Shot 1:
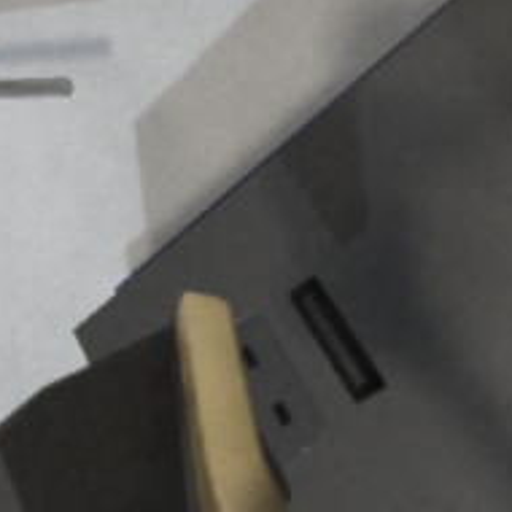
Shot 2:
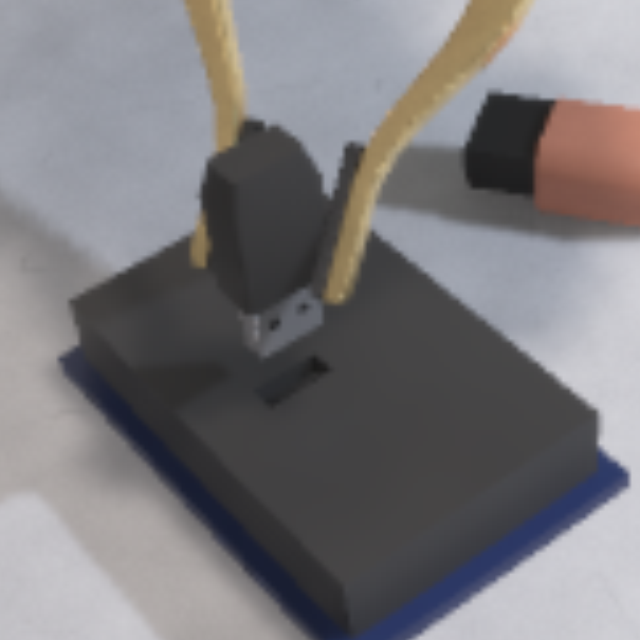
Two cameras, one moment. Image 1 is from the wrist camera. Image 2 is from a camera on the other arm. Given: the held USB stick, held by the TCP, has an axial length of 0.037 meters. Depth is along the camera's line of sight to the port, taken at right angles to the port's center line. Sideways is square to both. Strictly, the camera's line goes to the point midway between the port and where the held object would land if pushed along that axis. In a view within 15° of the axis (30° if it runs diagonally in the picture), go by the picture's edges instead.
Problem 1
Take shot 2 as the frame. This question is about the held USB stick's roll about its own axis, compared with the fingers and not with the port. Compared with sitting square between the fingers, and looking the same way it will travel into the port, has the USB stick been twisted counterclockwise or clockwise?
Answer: clockwise
